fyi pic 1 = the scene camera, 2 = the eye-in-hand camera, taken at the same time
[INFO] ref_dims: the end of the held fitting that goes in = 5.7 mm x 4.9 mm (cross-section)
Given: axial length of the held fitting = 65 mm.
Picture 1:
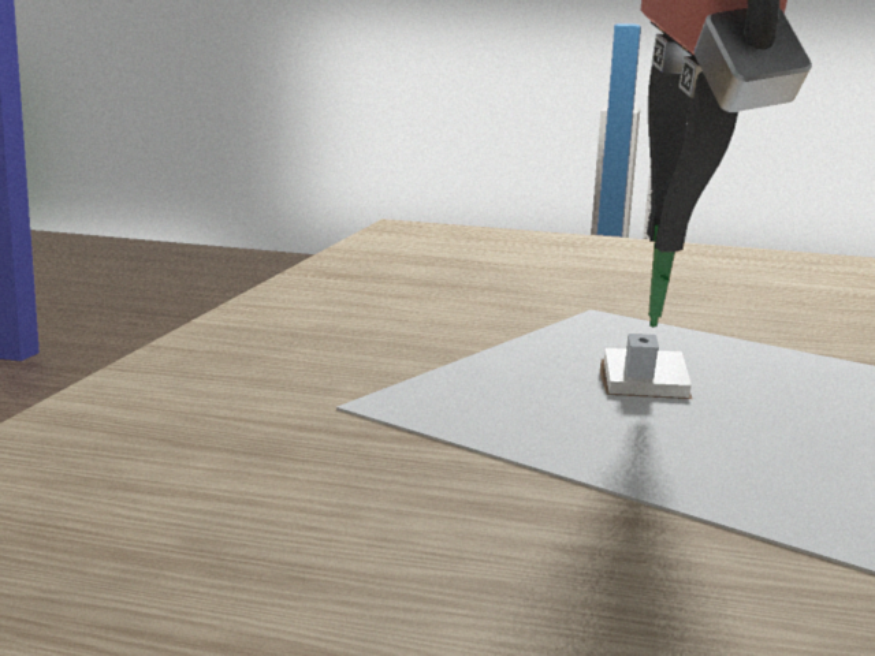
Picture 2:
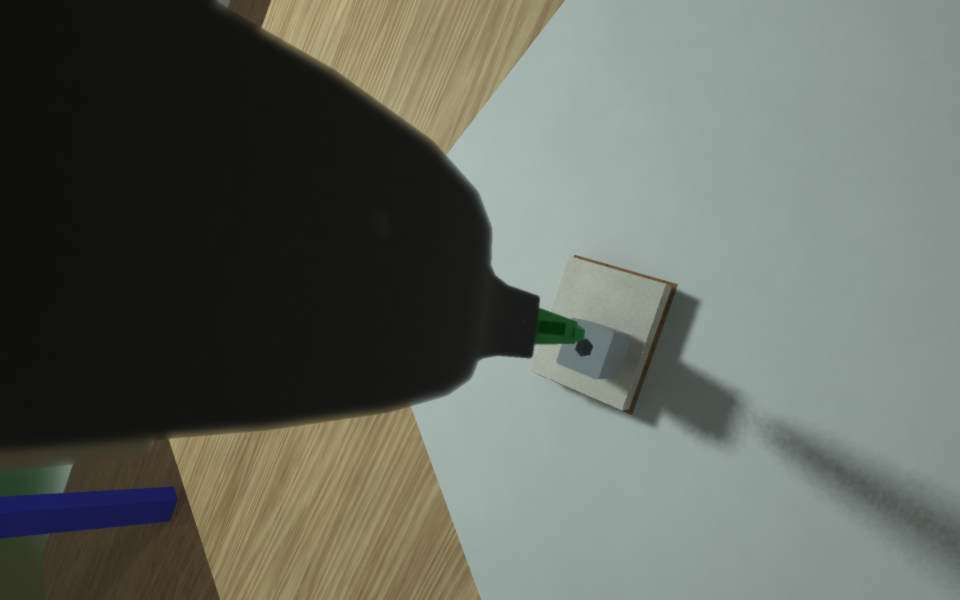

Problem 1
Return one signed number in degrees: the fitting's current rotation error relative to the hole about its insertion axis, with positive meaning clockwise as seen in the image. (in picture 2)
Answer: -13
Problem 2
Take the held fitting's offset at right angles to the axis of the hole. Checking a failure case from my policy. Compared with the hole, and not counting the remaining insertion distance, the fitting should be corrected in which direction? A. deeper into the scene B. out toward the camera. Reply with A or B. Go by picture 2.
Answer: A
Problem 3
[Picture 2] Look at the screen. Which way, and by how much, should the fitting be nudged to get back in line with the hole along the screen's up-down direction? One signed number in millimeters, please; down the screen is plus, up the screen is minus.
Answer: +4.5 mm
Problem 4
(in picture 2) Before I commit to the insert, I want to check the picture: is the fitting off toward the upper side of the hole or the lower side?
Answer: It's off toward the upper side in the picture.
